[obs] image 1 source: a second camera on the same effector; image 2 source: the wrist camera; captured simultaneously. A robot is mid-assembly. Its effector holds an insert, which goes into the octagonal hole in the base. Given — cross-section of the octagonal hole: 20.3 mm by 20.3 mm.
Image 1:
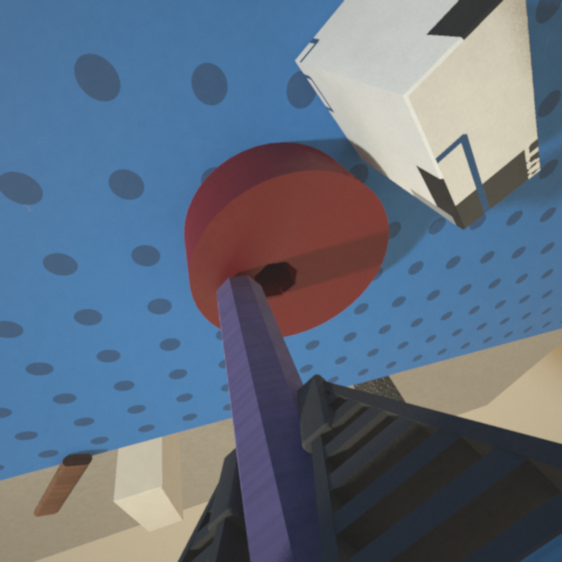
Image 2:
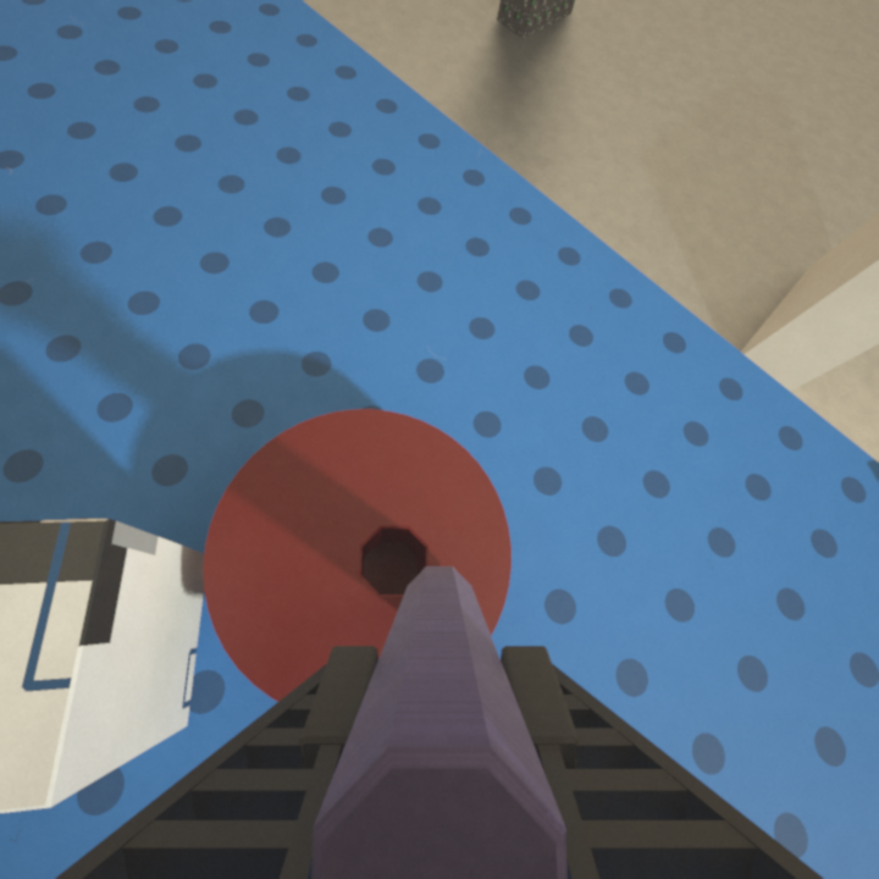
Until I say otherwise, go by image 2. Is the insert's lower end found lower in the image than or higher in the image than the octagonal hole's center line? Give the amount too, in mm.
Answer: 11.5 mm lower
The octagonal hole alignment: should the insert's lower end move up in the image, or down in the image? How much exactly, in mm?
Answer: 11.5 mm up
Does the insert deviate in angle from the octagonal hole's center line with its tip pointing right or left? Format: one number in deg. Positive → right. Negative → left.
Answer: +8
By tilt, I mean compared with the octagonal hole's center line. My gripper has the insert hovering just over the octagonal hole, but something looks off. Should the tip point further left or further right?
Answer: Further left.
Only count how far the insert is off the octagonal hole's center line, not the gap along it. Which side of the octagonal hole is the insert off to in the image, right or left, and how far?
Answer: Right, 13.8 mm
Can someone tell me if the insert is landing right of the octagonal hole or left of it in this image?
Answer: It's landing right of it.
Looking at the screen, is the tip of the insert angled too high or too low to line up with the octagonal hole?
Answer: Too high
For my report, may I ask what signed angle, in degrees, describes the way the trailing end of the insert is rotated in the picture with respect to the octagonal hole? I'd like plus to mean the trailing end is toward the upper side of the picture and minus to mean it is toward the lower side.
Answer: -13°
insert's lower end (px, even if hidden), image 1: (239, 295)
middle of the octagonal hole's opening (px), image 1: (276, 281)
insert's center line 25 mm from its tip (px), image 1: (248, 328)
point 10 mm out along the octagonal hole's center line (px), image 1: (282, 296)
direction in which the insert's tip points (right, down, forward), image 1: [-0.25, -0.44, 0.86]
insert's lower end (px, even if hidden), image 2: (439, 598)
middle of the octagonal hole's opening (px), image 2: (394, 560)
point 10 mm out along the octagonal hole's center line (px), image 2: (395, 556)
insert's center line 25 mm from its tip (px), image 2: (439, 620)
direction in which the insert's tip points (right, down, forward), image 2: [0.00, 0.14, 0.99]
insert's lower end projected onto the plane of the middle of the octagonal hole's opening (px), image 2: (437, 599)
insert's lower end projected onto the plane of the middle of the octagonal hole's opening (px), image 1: (237, 289)
